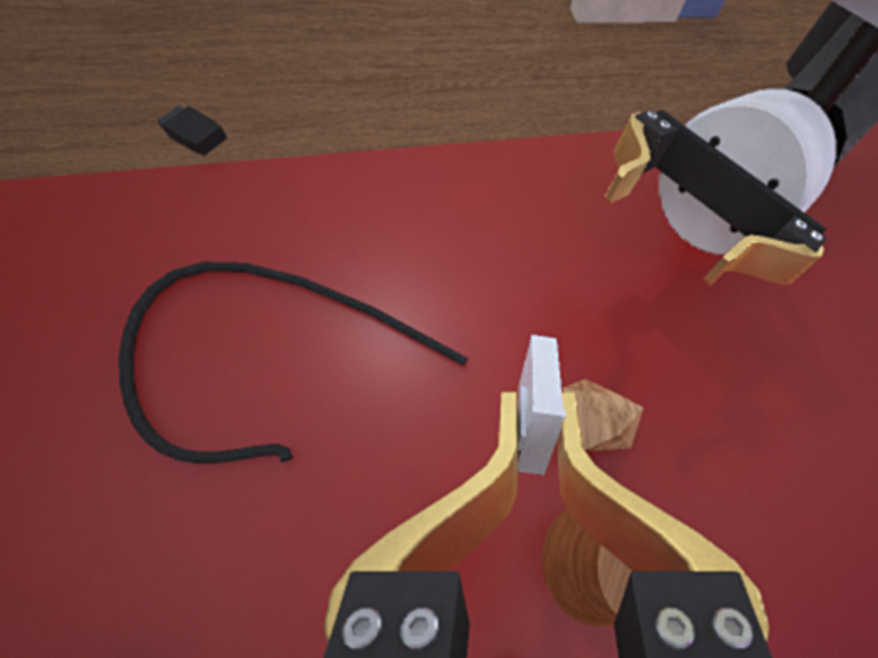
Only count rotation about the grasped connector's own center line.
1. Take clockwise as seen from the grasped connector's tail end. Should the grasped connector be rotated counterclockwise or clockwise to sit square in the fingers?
counterclockwise

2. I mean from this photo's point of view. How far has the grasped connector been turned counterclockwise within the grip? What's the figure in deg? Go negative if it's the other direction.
-11

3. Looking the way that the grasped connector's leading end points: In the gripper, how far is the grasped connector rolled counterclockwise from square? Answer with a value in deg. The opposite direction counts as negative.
-11
